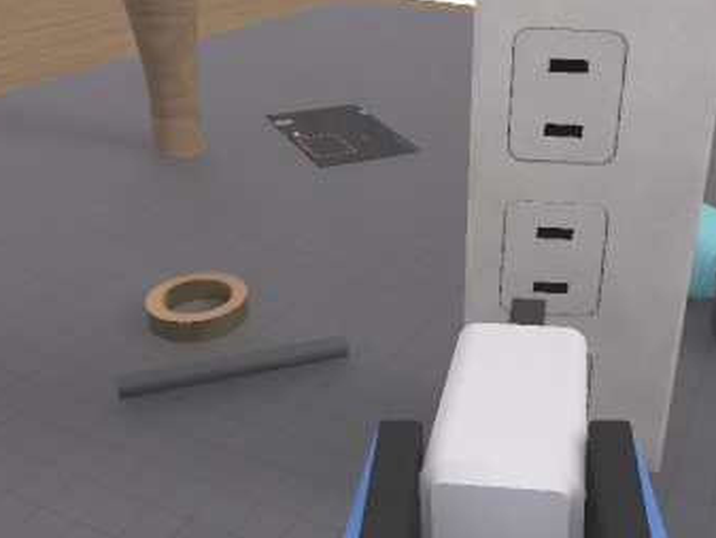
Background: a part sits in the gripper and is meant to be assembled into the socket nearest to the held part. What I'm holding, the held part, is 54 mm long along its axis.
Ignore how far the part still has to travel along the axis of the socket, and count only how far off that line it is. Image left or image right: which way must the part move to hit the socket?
Image right
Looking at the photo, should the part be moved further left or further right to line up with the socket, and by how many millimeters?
Further right, 5.4 mm
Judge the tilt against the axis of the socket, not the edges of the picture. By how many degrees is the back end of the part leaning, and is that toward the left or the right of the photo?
5°, toward the left.
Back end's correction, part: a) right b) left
a
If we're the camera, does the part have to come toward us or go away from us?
toward us
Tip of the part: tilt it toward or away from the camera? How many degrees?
Toward, 2°
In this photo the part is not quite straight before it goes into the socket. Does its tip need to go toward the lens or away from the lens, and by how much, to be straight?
Toward the lens, 2°
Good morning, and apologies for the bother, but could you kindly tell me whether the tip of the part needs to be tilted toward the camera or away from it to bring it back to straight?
Toward
